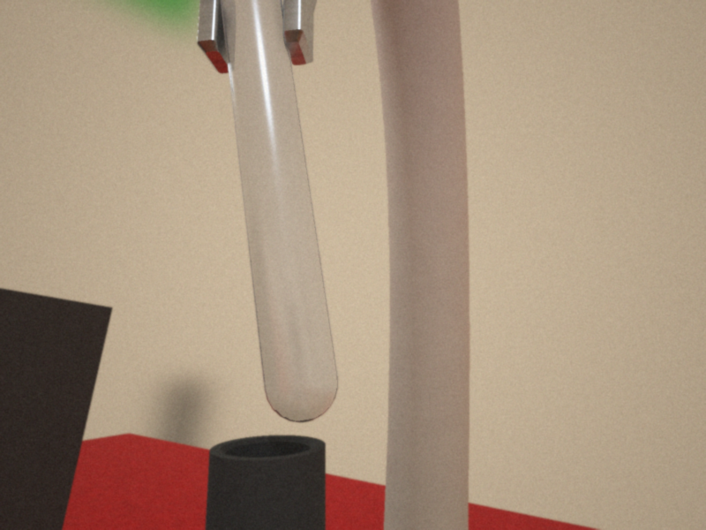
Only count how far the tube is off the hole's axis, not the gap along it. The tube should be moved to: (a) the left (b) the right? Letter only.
a
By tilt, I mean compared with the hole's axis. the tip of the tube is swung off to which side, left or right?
right
